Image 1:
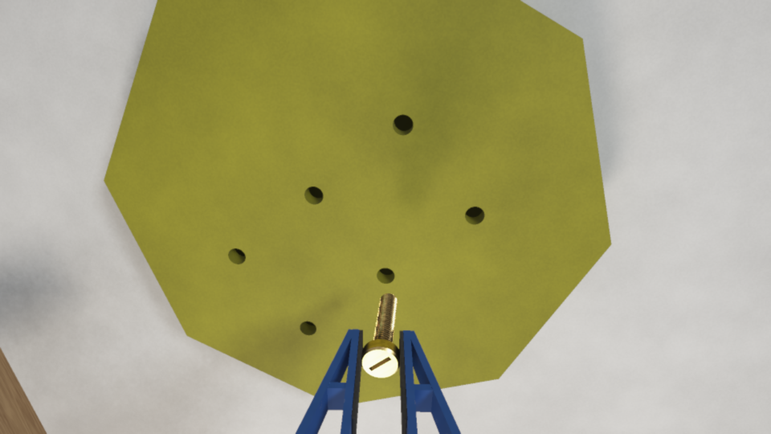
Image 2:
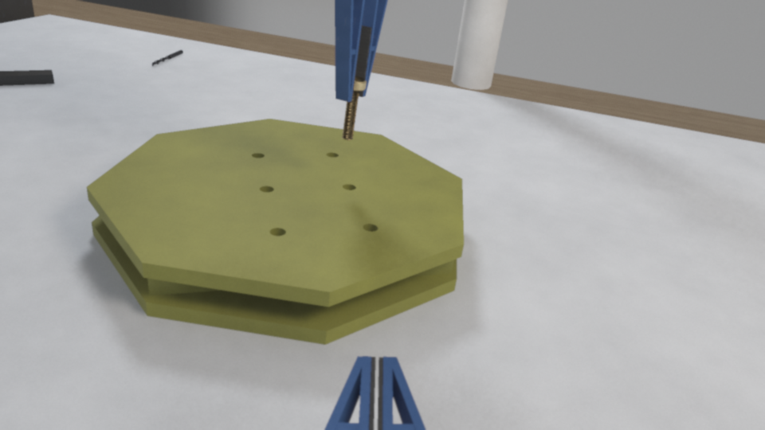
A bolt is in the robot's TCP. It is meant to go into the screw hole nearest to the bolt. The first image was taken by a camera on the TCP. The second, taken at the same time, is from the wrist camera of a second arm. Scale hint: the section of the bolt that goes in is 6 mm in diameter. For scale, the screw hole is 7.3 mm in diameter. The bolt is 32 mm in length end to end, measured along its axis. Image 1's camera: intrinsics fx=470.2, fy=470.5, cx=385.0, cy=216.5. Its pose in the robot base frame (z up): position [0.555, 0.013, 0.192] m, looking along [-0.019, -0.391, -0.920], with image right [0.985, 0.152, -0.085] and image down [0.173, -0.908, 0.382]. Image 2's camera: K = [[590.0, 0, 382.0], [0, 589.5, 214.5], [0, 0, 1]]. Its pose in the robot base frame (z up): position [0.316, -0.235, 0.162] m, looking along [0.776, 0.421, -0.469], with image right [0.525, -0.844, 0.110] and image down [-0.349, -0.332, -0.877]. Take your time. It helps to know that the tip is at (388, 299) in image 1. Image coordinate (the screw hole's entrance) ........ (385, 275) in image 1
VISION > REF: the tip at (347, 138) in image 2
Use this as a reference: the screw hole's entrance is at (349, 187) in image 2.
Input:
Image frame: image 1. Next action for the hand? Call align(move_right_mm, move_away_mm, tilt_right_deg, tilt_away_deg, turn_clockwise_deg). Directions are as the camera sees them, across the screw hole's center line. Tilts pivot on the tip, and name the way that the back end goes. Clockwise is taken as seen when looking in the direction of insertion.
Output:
align(-2.5, 5.4, 0, -3, 0)

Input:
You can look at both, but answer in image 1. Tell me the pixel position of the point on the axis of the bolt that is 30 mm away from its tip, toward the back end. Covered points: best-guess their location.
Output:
(380, 359)

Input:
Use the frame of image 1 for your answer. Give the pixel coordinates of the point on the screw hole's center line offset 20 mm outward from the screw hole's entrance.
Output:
(381, 303)

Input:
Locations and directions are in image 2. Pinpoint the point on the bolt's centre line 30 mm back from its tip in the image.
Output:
(354, 82)

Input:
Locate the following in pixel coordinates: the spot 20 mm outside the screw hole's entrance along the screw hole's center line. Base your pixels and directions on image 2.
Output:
(352, 152)

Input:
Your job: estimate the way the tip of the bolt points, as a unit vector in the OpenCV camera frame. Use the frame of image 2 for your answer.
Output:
[-0.15, 0.86, 0.48]

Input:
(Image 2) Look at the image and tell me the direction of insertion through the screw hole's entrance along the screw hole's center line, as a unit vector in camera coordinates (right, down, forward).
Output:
[-0.11, 0.88, 0.47]

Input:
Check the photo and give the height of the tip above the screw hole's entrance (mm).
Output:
25.4 mm

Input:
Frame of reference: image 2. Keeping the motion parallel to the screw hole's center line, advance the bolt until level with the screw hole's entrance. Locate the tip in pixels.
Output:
(343, 182)

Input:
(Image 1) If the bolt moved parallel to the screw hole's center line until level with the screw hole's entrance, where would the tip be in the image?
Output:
(393, 265)
